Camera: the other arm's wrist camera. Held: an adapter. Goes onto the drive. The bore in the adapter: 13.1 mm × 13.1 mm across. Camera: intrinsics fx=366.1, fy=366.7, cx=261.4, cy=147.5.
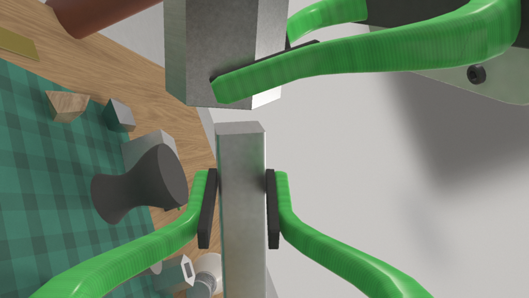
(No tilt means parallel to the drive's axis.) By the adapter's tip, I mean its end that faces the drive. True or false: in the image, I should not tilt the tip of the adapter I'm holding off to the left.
True
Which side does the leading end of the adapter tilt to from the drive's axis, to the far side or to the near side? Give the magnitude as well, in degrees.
4° to the far side
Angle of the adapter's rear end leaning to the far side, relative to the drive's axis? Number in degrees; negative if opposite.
-4
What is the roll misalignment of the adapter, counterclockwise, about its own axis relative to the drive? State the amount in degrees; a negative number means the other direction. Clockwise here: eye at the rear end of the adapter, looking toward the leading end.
21
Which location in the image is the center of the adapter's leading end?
(223, 95)
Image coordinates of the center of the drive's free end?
(238, 127)
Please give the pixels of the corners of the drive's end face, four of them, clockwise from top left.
(213, 122), (257, 120), (266, 132), (216, 135)
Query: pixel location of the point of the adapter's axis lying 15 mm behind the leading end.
(225, 35)
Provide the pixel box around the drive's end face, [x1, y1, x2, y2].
[213, 120, 266, 135]
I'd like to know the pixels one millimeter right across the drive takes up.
3.7
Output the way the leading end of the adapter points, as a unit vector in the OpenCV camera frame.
[-0.07, 0.93, 0.36]
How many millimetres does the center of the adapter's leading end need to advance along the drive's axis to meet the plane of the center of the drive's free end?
9 mm
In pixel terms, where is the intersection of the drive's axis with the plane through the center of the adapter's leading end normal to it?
(237, 94)
